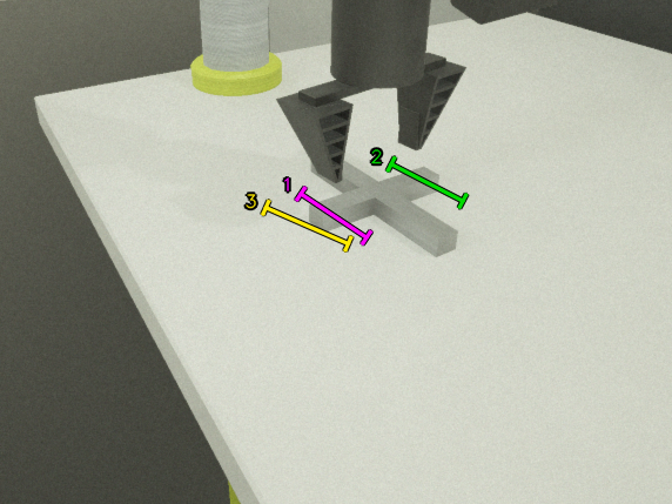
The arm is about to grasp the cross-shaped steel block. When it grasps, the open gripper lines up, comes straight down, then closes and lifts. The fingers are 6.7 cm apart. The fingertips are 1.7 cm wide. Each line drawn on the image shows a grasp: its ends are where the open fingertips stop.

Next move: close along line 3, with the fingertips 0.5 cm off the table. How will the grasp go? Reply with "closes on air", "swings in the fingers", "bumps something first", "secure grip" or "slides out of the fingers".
slides out of the fingers
